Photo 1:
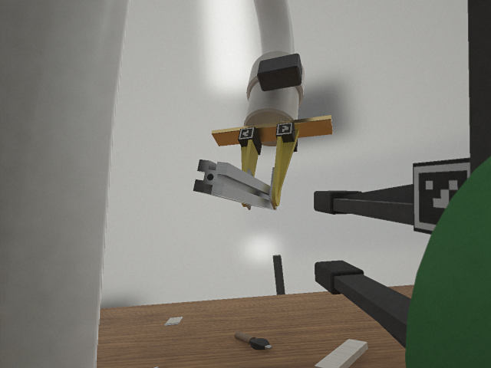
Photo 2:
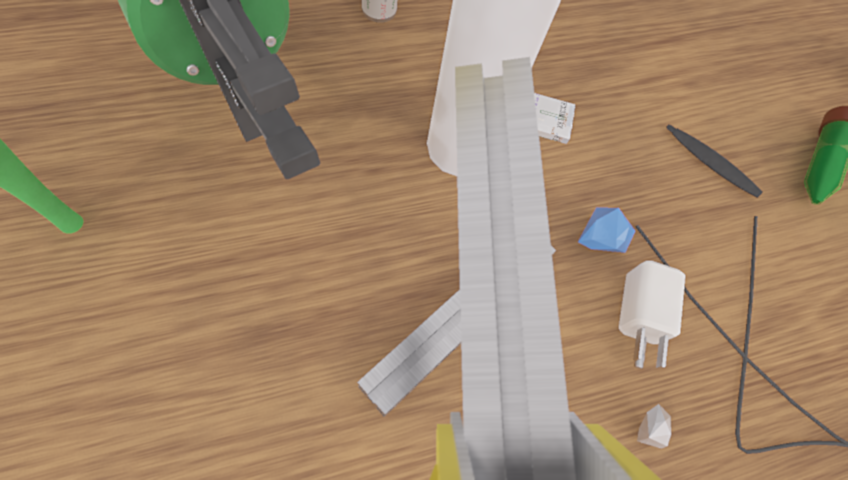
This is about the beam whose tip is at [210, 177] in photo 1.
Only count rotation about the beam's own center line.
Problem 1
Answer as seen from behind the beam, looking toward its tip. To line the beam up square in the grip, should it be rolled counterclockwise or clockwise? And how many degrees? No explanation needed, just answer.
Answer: clockwise, 10.9°
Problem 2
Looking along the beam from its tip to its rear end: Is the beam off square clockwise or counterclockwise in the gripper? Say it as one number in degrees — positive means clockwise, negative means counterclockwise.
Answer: +10.9
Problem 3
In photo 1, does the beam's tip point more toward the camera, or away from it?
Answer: toward
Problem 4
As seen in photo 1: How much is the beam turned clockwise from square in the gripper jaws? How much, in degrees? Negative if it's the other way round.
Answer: +10.9
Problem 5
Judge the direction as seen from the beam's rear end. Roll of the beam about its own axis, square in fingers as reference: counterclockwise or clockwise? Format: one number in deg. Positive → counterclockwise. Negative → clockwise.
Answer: +10.9
